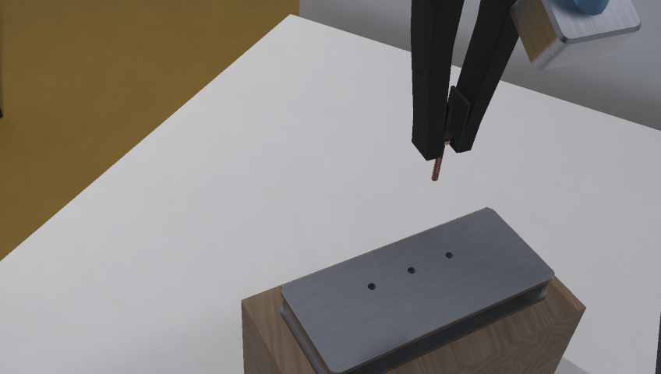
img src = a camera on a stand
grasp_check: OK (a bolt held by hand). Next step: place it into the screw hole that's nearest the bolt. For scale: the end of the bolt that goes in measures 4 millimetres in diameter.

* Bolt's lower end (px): (434,179)
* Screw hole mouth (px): (411,270)
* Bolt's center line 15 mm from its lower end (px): (438,159)
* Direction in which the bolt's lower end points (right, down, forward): [-0.06, 0.73, 0.68]
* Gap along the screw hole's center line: 81.1 mm
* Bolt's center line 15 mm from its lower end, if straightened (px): (438,159)
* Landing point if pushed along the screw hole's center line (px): (414,269)
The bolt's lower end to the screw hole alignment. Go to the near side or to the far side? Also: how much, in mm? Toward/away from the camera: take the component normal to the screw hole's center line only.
Near side, 1.2 mm
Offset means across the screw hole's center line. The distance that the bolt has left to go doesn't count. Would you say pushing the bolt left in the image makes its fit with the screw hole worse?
No
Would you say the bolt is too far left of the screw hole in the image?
No
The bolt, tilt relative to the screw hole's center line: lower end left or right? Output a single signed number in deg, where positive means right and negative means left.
0
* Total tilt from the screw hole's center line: 0 degrees
